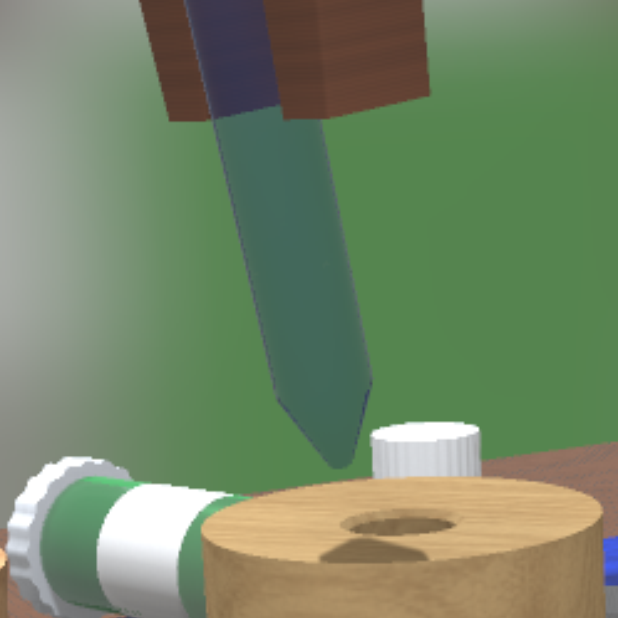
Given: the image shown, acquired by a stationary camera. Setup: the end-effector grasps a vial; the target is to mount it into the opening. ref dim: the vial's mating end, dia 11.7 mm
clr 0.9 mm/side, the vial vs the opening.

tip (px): [340, 462]
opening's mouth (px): [402, 521]
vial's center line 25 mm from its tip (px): [300, 274]
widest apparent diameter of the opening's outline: 109 px
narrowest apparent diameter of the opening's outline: 23 px
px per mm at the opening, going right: 8.2
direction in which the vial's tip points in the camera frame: [0.18, 0.85, 0.50]
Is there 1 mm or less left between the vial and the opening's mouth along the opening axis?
no
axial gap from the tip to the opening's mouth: 8.6 mm
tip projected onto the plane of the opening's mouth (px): [344, 532]
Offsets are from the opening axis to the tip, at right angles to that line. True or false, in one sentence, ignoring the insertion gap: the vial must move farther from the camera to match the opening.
True, it must move farther from the camera.
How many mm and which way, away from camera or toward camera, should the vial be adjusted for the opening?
4.4 mm away from the camera.
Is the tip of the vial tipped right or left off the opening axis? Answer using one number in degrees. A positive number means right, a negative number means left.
+7.6
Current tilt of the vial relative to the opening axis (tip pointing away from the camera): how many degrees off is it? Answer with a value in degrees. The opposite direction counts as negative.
+18.9
